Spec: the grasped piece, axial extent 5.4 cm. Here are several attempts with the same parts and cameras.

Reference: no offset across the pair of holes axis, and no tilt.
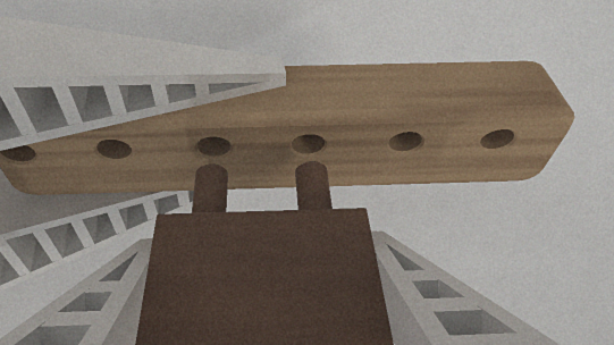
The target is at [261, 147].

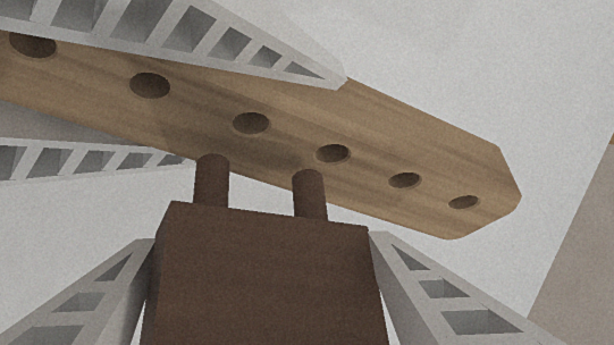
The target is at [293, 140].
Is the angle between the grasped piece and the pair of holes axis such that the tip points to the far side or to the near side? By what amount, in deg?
Near side, 2.1°
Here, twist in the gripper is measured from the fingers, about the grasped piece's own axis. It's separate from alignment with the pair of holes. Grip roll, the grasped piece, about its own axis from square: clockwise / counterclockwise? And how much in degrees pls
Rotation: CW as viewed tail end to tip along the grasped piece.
Clockwise, 20.0°
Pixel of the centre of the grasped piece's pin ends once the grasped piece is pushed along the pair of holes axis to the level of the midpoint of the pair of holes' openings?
[261, 154]
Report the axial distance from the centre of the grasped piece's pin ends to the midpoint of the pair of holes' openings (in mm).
3.9 mm

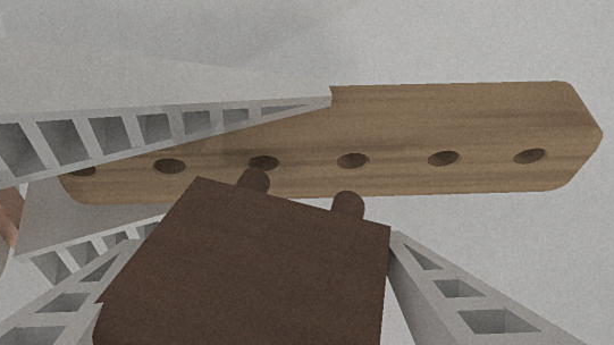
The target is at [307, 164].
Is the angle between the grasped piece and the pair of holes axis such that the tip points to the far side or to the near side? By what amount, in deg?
Far side, 29.5°
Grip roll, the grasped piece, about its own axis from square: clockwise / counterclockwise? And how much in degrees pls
Clockwise, 4.8°
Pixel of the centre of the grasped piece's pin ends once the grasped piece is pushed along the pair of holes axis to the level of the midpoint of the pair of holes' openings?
[298, 158]
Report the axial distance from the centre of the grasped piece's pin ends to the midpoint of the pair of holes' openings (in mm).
8.9 mm

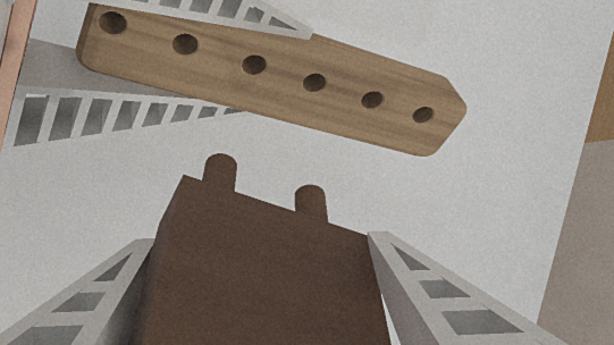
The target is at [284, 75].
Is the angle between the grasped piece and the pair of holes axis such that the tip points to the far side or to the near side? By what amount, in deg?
Far side, 4.5°
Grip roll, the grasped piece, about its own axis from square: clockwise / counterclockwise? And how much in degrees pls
Clockwise, 24.6°
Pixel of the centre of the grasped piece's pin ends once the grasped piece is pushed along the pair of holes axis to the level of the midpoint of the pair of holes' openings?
[250, 58]
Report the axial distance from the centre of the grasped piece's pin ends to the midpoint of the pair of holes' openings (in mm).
50.9 mm

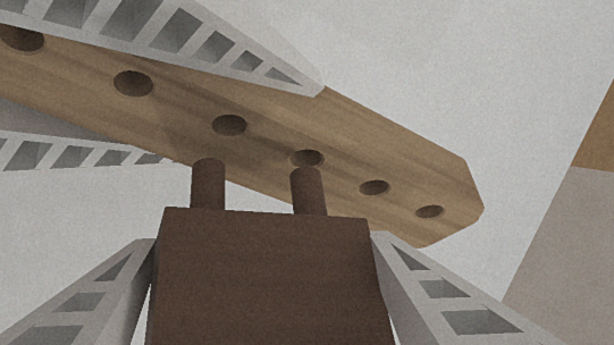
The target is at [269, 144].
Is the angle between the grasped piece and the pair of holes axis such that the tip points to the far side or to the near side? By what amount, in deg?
Near side, 2.3°
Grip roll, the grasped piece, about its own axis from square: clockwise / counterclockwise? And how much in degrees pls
Clockwise, 15.6°
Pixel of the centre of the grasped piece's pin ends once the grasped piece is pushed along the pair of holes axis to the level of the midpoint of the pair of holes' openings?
[257, 148]
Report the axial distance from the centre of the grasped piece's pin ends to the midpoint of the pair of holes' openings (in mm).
5.6 mm

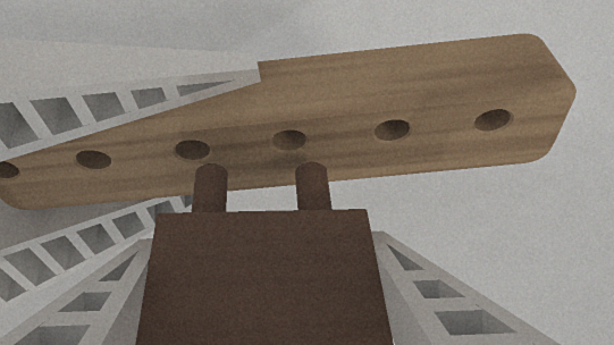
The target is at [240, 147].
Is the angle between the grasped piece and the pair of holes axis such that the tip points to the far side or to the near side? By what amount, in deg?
0.0°
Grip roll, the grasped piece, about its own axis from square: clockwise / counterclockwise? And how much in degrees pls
Clockwise, 1.1°
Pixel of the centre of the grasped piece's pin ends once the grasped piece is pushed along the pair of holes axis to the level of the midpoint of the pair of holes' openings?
[261, 154]
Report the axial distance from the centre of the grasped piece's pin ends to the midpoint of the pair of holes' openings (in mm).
4.3 mm

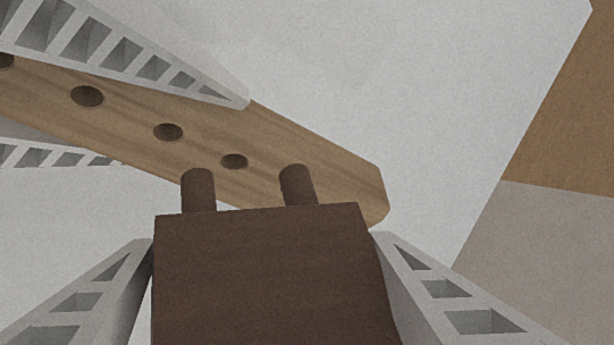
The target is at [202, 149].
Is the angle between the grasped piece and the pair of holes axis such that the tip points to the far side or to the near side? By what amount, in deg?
Far side, 3.0°
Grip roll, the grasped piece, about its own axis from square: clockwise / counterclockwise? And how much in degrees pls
Clockwise, 10.4°
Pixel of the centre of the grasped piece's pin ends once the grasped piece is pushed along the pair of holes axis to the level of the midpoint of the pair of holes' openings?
[245, 109]
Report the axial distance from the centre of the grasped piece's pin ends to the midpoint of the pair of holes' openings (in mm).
19.8 mm

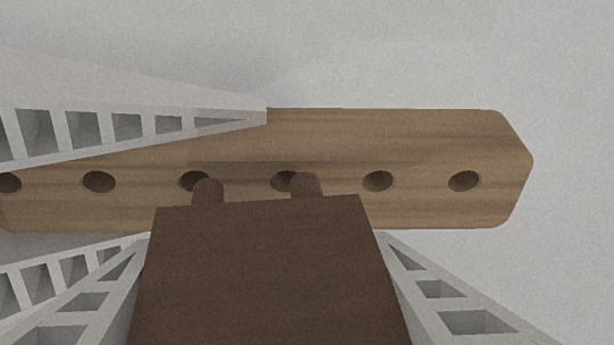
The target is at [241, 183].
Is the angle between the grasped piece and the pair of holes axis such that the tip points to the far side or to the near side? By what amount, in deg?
Far side, 11.1°
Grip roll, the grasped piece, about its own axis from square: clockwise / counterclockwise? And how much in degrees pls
Counterclockwise, 0.4°
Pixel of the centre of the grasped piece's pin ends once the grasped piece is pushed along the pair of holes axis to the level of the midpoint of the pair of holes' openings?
[256, 169]
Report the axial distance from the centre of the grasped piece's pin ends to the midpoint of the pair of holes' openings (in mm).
5.1 mm
